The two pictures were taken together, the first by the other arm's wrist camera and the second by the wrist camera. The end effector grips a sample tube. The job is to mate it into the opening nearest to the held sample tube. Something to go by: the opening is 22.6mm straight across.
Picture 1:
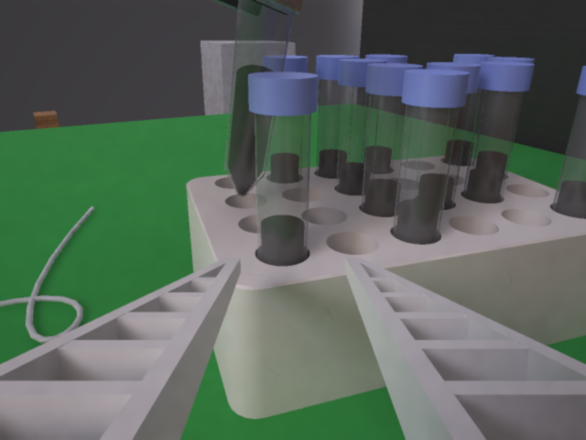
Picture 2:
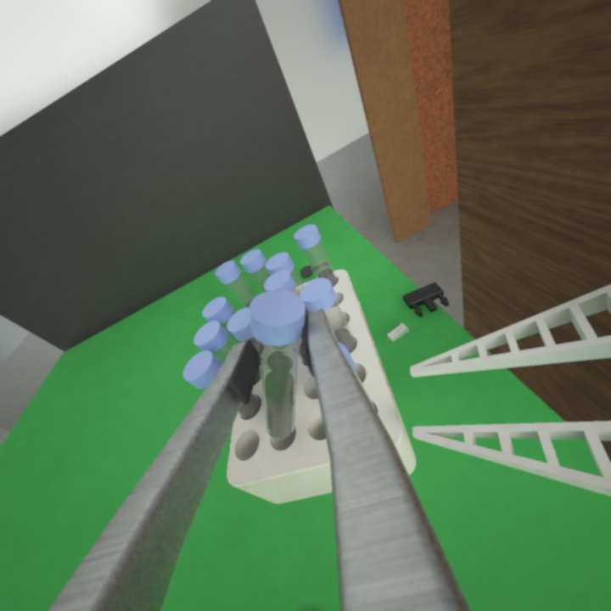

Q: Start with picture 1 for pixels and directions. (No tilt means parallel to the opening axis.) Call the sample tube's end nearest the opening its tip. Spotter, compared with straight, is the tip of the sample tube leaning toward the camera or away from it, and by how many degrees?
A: Away from the camera, 26°
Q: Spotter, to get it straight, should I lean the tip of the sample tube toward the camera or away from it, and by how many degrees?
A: Toward the camera, 26°
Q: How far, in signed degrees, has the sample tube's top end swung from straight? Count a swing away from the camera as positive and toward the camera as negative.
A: -26°
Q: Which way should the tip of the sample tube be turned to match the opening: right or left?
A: Right
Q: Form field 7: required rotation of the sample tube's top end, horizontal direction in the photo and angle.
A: Left, 7°
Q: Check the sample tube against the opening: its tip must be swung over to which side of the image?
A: Right
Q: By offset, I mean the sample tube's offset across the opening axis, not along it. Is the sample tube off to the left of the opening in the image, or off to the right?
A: It's off to the left.
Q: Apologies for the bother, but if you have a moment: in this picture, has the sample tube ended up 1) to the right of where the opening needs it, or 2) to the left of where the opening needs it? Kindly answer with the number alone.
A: 2
